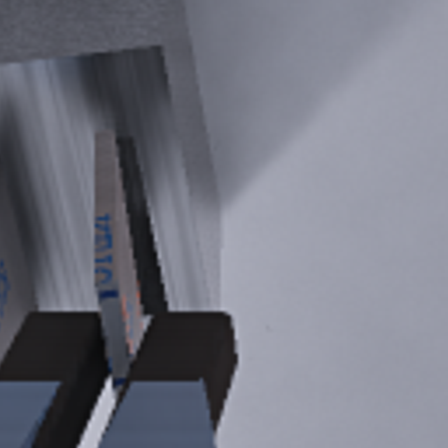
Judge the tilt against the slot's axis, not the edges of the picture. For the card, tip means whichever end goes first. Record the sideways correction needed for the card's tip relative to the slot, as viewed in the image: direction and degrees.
Right, 4°
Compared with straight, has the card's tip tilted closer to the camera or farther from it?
Farther from the camera.
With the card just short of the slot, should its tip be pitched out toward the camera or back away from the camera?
Out toward the camera
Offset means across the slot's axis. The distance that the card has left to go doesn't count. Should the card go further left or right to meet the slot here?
right
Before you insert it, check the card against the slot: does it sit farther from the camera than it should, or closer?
Closer
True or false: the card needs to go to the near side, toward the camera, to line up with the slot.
False
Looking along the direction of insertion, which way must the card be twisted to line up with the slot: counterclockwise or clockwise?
counterclockwise
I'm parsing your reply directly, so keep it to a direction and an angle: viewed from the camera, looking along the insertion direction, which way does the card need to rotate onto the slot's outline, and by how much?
counterclockwise 2°
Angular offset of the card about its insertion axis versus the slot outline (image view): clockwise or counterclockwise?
clockwise
